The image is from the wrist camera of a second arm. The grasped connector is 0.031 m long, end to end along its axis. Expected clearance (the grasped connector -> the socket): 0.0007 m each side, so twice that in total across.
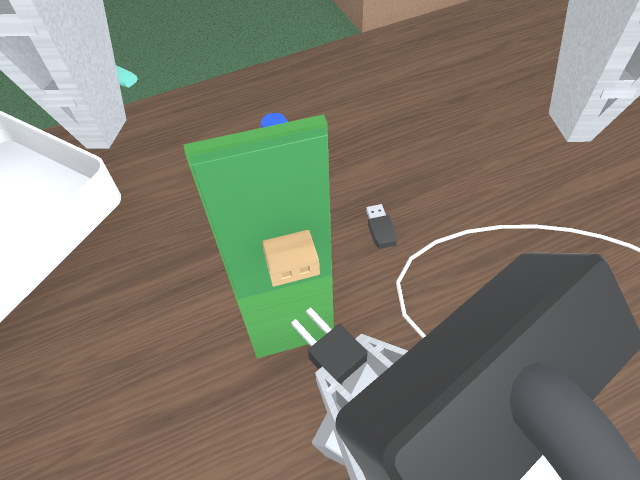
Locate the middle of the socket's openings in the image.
(295, 272)
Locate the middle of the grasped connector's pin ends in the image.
(301, 316)
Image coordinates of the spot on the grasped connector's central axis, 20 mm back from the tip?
(333, 350)
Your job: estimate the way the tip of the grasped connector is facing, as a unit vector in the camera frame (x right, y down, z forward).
[-0.65, -0.61, 0.45]
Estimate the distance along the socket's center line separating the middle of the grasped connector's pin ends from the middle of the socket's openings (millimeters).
16
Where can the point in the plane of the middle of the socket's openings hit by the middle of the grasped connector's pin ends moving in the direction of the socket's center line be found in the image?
(291, 283)
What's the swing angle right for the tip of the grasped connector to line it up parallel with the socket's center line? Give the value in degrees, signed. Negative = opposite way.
+25
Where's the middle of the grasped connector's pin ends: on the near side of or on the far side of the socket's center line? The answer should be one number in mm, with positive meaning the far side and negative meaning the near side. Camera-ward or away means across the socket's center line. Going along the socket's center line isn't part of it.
+7
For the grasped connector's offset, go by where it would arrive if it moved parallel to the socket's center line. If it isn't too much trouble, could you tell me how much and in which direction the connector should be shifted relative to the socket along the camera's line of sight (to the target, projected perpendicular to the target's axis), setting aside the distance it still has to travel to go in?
7 mm toward the camera
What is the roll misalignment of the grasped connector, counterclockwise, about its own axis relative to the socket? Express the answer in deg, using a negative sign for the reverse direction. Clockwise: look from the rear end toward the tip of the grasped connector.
0
